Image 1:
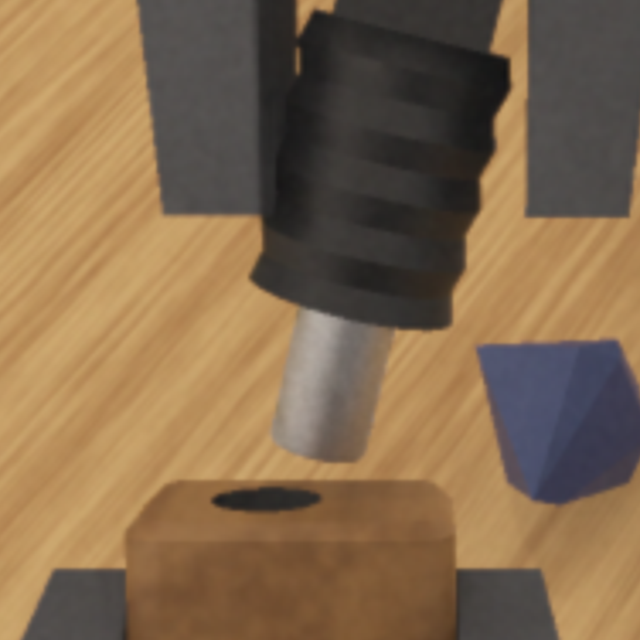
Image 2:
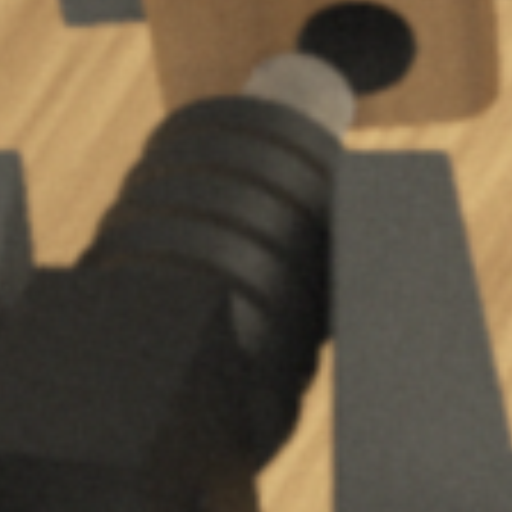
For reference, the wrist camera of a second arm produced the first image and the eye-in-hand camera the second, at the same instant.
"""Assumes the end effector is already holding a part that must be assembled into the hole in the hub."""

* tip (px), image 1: [317, 446]
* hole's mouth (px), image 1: [266, 499]
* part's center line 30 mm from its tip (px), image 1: [412, 35]
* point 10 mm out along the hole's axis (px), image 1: [264, 364]
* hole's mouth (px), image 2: [356, 48]
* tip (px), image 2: [301, 98]
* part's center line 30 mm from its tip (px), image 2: [157, 399]
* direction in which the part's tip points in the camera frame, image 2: [0.23, -0.50, 0.83]
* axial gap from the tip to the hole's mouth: 3.8 mm
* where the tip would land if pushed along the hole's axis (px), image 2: [302, 63]
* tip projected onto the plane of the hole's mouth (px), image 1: [318, 496]
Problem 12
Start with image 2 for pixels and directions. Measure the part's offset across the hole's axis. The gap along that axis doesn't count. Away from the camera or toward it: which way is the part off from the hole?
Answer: away
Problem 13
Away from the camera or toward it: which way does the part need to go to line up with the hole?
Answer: toward
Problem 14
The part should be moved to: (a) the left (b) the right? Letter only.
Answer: b
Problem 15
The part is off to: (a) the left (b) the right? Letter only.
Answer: a
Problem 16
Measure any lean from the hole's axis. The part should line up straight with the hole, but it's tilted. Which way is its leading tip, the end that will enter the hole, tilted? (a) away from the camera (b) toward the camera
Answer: a
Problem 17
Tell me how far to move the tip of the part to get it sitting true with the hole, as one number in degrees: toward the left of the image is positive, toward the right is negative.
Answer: 14°
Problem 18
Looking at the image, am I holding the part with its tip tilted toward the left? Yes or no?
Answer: No
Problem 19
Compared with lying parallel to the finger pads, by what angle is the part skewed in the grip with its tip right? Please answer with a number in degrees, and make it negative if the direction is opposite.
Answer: 14
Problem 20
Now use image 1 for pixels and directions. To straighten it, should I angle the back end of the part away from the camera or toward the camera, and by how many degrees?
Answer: Away from the camera, 7 degrees
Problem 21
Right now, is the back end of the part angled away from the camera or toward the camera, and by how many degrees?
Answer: Toward the camera, 7 degrees
